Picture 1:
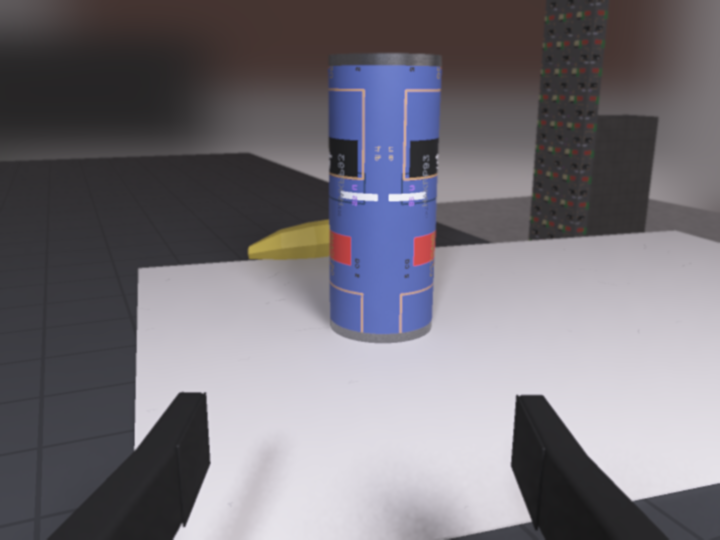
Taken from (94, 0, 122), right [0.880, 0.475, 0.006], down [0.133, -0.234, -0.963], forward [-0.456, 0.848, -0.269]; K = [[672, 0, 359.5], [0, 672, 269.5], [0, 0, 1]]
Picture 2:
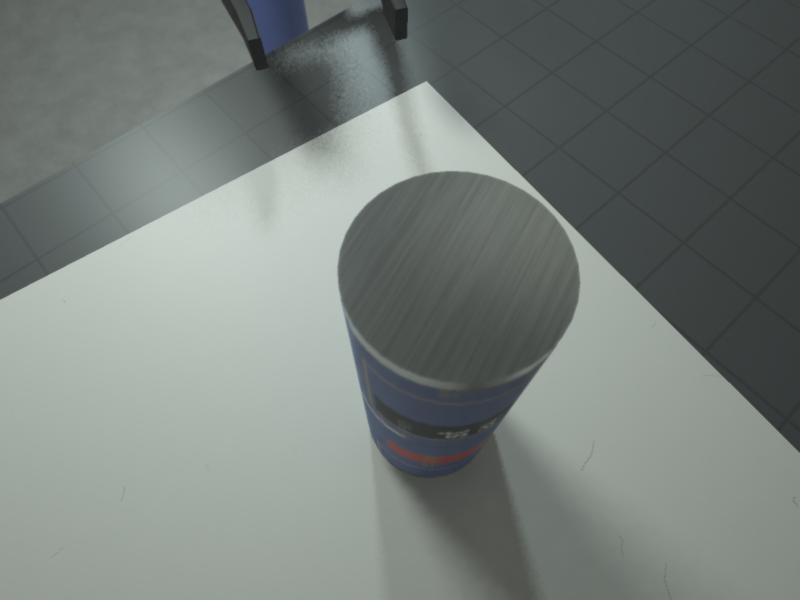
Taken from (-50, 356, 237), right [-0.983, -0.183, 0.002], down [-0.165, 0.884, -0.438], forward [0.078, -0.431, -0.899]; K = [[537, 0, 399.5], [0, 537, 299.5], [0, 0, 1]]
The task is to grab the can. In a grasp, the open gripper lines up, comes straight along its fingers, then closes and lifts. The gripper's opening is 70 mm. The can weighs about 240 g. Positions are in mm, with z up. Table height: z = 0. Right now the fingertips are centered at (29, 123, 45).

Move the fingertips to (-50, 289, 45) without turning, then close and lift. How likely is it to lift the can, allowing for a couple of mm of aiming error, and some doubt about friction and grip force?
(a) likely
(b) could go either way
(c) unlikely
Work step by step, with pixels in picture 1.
Open fingertips: (308, 244) and (450, 245)
Their height above the table: 45 mm
Way in: clear.
The fingers overlap it by 19 mm from their tips.
Width at the pads: 49 mm
Once gripped, the pads press on it about 20° from head-on.
Weight: about 240 g
Center of mass: (382, 197)
The pads can hold that.
Answer: a

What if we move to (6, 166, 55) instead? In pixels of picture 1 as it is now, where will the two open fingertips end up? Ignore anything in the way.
(245, 314) and (481, 316)

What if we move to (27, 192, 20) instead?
(349, 403) and (562, 405)

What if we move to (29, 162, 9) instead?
(303, 482) and (542, 484)

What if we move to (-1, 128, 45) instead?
(131, 391) and (403, 393)

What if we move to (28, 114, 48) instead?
(181, 431) and (501, 434)
